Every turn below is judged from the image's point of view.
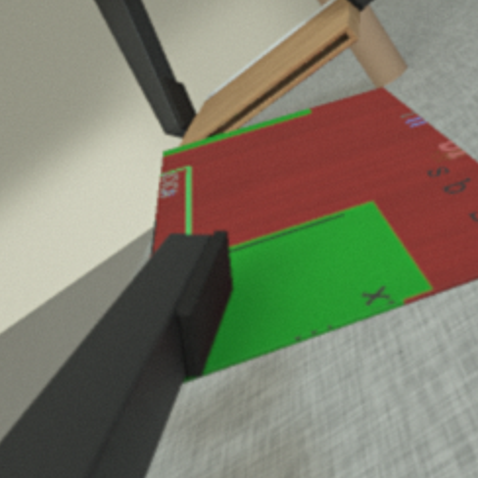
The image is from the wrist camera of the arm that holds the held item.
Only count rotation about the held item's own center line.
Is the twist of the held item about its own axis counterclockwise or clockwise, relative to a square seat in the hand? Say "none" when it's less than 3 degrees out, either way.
counterclockwise

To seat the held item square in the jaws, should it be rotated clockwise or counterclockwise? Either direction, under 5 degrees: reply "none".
clockwise
